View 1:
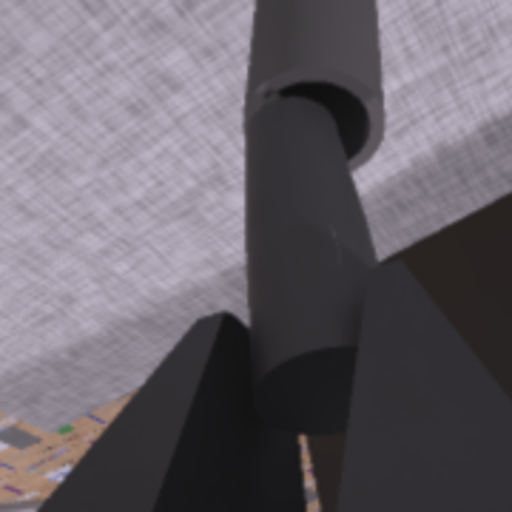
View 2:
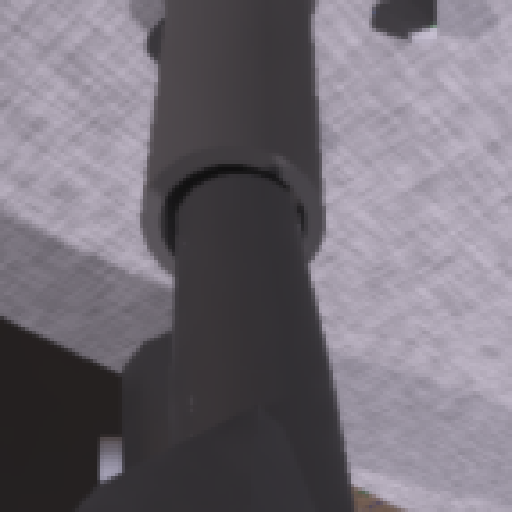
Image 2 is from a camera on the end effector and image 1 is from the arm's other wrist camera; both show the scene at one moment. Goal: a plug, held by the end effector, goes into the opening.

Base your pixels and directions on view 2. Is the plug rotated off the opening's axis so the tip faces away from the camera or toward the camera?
Toward
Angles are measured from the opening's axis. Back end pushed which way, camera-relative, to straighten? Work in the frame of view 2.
Toward the camera.
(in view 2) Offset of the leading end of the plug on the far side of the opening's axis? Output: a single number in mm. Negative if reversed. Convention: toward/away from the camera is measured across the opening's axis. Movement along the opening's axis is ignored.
-3
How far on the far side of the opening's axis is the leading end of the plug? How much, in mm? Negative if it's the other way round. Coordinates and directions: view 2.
-3
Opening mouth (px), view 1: (314, 127)
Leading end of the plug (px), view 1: (291, 136)
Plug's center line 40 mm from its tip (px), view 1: (328, 372)
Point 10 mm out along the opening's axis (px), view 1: (313, 176)
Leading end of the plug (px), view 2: (237, 220)
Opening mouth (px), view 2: (233, 226)
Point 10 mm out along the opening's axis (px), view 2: (231, 287)
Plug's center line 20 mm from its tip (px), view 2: (250, 373)
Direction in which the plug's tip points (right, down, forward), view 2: [-0.08, -0.85, 0.52]
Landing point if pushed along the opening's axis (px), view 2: (237, 201)
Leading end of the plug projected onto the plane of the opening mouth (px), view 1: (291, 120)
